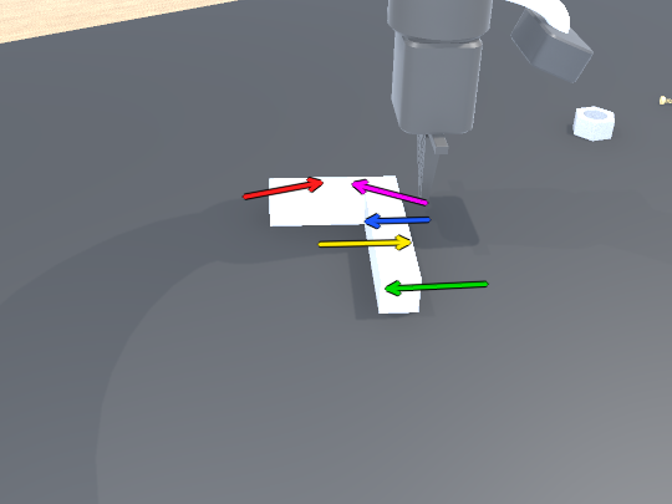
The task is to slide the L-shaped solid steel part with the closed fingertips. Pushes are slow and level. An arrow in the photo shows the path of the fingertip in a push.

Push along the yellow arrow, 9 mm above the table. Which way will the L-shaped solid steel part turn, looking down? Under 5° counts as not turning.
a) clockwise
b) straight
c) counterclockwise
c

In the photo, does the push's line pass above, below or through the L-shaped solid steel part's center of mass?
Below it

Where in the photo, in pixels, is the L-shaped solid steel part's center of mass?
(361, 224)

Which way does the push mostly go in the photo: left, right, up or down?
right

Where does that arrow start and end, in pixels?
From (320, 244) to (407, 242)
